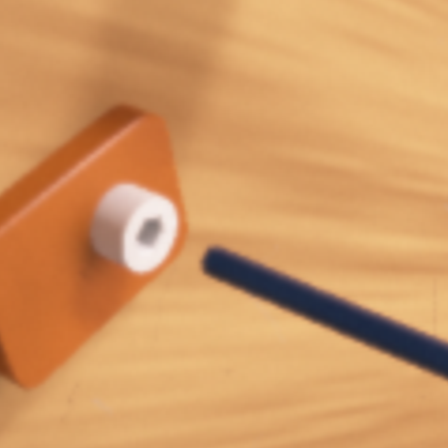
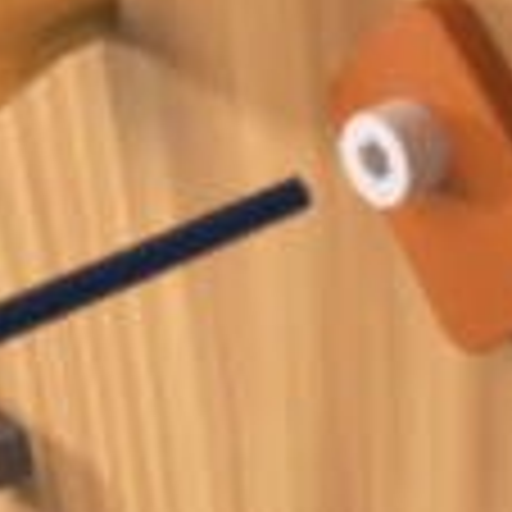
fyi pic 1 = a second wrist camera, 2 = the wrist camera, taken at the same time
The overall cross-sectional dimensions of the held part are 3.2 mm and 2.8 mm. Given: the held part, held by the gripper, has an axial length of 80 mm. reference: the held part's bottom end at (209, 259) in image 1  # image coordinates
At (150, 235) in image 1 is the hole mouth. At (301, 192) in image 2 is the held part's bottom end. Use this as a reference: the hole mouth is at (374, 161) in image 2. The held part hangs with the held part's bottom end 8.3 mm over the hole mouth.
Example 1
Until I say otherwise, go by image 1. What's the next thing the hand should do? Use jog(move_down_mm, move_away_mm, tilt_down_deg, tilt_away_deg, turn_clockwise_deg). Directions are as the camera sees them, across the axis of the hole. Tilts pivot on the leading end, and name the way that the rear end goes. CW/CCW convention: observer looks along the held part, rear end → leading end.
jog(0.2, 0.1, 0, 0, 0)
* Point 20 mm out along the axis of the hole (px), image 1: (300, 301)
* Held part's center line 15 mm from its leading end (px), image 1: (328, 310)
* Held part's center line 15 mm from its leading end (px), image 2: (156, 256)
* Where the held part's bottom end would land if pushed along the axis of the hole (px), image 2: (372, 161)
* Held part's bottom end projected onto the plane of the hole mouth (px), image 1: (150, 233)

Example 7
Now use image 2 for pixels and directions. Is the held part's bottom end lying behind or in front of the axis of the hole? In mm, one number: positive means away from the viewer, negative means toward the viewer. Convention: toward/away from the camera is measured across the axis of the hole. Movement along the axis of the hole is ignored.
0

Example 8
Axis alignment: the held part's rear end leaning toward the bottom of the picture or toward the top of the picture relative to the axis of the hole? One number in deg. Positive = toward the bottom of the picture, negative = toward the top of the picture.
0
